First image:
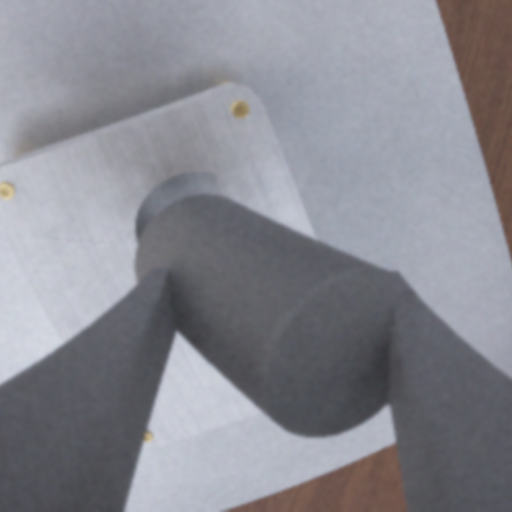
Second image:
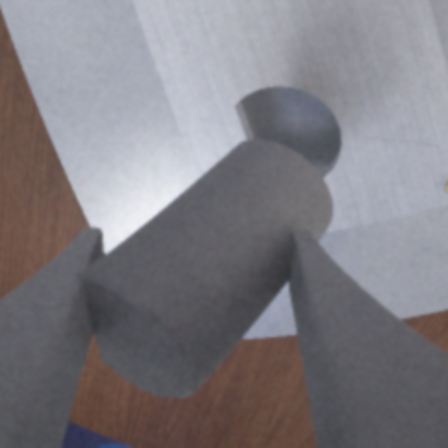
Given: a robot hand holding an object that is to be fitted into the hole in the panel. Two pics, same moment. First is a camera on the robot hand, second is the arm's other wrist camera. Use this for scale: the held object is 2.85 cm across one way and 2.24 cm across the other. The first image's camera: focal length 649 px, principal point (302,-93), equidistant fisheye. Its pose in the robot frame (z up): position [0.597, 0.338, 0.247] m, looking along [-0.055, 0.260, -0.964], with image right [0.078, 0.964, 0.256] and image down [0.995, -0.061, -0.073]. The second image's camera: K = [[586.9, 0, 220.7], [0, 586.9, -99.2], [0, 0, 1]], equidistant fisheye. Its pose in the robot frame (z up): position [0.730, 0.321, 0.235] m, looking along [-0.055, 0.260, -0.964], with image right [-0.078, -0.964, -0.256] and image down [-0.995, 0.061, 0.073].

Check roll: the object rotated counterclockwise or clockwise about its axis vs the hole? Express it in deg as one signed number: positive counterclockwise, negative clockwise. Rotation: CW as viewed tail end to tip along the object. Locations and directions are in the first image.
-19
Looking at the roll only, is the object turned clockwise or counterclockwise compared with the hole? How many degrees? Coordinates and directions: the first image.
clockwise, 19°
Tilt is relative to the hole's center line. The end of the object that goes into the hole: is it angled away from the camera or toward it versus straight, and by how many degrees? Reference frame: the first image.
Away from the camera, 2°
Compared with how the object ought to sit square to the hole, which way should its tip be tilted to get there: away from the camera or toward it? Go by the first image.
Toward it
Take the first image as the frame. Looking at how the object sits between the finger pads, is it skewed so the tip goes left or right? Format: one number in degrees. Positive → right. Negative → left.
-33
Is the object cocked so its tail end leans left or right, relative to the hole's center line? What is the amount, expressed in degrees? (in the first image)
right, 19°
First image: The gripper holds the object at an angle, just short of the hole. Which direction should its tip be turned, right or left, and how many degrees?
Right, 19 degrees
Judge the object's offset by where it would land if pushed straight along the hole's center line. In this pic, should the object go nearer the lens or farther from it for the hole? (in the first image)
Farther
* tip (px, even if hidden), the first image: (199,258)
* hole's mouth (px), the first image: (198,230)
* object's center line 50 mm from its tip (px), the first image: (349,357)
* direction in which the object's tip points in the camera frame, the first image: [-0.55, 0.16, 0.82]
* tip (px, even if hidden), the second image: (275,192)
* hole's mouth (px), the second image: (282,140)
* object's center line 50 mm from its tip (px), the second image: (125,341)
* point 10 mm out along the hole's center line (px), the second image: (275,159)
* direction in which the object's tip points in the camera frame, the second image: [0.55, -0.16, 0.82]
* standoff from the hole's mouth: 20 mm
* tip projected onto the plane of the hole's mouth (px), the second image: (289,150)
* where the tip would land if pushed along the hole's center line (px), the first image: (189,220)
